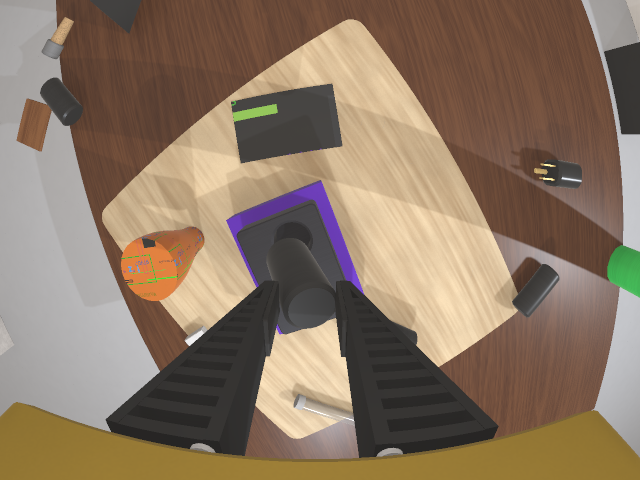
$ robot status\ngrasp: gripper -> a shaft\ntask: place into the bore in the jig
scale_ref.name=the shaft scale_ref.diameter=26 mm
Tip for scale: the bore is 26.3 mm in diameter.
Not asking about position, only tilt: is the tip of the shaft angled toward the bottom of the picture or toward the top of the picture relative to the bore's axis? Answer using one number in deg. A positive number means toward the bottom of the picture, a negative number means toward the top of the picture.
-9
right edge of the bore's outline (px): (310, 240)
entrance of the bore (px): (292, 240)
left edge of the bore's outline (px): (273, 240)
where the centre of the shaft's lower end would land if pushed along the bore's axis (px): (291, 241)
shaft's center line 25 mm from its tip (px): (297, 277)

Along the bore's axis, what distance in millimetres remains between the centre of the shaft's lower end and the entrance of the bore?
Unclear when looking along the axis: roughly 31 to 55 mm. A look from the side would help.

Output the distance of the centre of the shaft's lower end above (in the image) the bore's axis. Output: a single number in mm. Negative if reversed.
-0.1
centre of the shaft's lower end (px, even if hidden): (287, 256)

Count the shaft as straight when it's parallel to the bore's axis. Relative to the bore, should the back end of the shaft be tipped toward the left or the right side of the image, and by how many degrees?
Toward the left side, 16 degrees

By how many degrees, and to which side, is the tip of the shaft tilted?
16° to the left
